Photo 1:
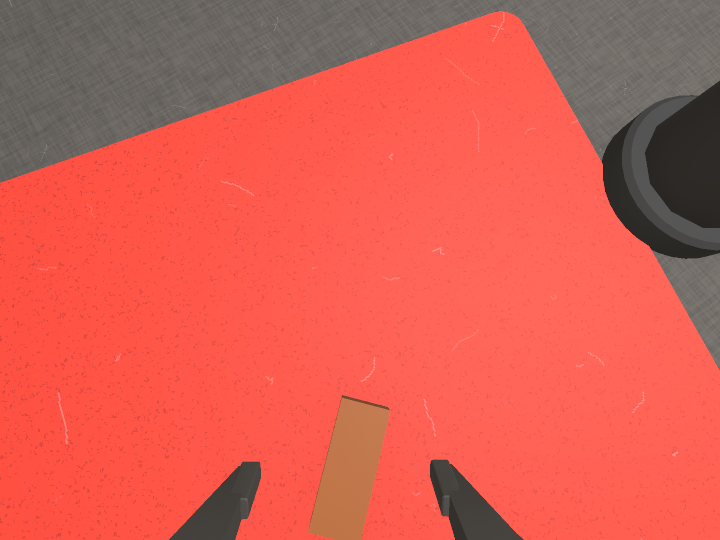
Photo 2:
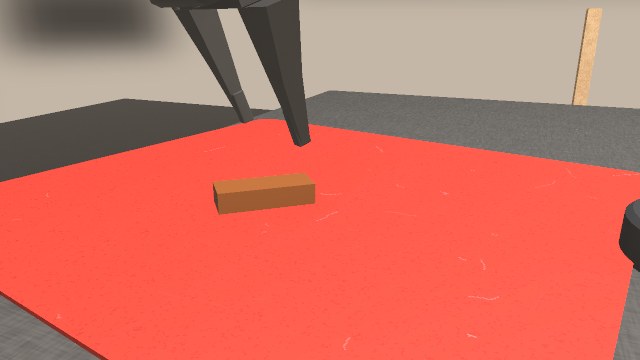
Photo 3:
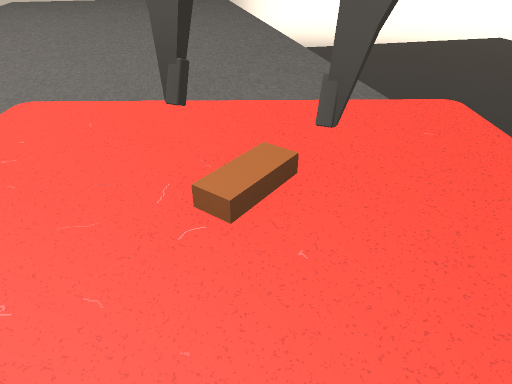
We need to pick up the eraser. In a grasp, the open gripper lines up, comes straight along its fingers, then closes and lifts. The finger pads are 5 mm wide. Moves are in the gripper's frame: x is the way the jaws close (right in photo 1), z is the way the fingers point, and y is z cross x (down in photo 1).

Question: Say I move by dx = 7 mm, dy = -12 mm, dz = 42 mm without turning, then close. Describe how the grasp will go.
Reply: A finger catches its edge, and pushes it aside.

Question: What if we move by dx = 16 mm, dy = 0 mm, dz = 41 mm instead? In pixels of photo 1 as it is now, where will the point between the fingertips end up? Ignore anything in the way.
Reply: (379, 416)

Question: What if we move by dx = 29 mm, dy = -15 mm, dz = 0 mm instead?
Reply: (421, 432)
